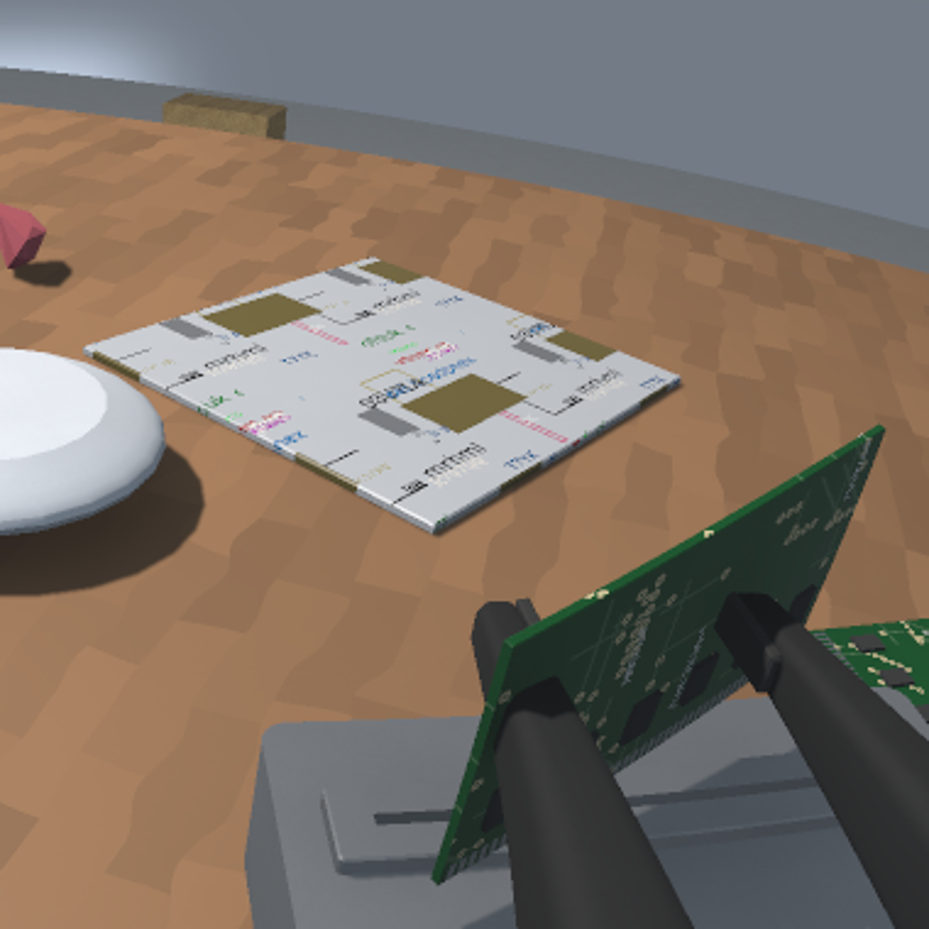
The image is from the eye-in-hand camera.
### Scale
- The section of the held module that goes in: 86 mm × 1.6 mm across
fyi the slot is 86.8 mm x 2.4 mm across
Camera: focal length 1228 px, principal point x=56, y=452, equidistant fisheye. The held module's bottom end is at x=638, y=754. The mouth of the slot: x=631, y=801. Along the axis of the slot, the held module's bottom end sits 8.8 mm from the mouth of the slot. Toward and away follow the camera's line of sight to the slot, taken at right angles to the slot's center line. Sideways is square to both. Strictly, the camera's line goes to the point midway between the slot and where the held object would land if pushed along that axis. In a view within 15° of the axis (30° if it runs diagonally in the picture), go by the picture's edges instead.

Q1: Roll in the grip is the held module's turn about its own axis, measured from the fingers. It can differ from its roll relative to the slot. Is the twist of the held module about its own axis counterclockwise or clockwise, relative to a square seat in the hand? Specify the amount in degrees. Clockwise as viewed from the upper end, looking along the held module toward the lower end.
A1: Counterclockwise, 27°
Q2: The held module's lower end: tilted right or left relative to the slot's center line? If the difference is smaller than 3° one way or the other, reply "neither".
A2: neither
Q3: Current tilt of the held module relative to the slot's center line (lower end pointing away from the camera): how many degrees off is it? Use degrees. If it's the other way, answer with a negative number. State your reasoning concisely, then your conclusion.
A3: If it were straight, the held module would be seen about 52° from end-on
It's seen about 44° from end-on
Its upper end leans 52 - 44 = 8° towards the camera, so its lower end points away from the camera
Answer: +8
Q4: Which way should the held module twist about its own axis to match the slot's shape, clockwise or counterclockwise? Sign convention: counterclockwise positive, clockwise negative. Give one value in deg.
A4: -27
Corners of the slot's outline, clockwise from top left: x=381, y=813, x=835, y=774, x=842, y=783, x=384, y=824
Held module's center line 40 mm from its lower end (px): x=716, y=560
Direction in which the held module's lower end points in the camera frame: [0.04, 0.81, 0.59]
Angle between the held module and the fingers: 82°
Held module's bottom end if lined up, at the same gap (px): x=647, y=760
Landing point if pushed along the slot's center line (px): x=623, y=794
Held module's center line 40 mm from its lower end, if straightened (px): x=711, y=537
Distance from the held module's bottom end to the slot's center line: 1.9 mm
